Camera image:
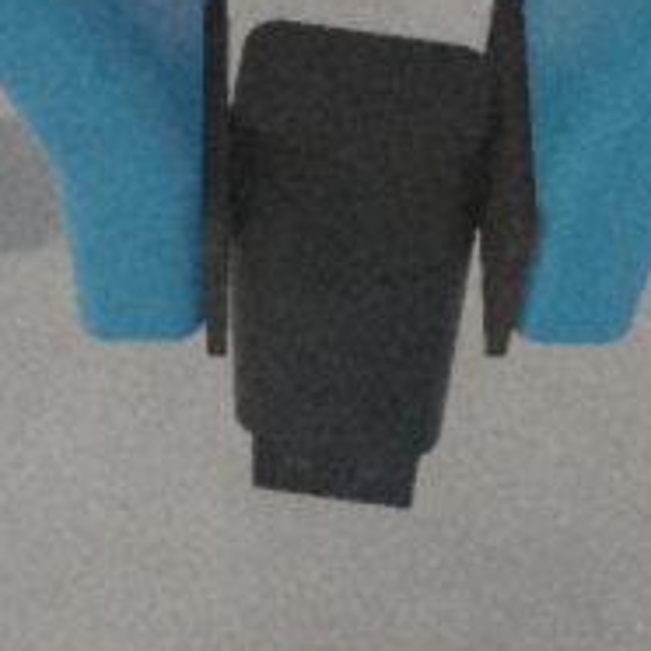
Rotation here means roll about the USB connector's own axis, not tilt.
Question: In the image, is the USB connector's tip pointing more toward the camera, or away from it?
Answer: Away

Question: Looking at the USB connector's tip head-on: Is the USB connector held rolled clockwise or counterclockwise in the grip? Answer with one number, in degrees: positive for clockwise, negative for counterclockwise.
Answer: -9

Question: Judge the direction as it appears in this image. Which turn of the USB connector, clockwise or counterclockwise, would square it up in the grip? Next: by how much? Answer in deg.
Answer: Counterclockwise, 9 degrees
